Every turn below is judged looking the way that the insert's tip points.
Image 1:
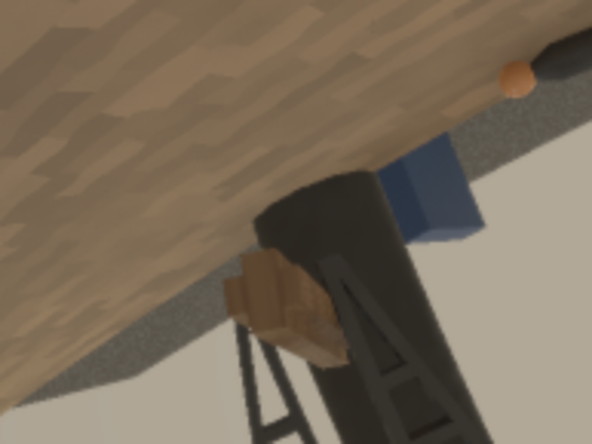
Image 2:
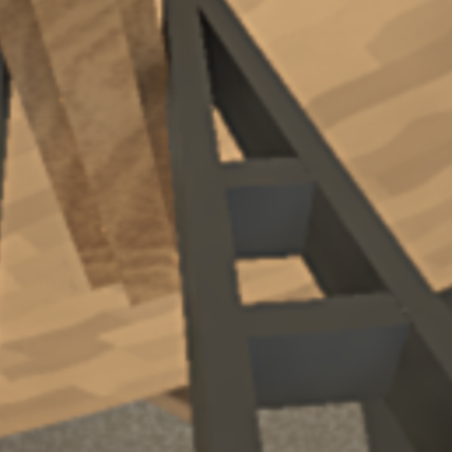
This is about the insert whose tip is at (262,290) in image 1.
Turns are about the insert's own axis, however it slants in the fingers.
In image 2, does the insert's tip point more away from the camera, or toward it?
Away

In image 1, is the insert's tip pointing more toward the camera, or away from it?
Toward

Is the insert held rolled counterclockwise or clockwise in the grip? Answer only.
Counterclockwise
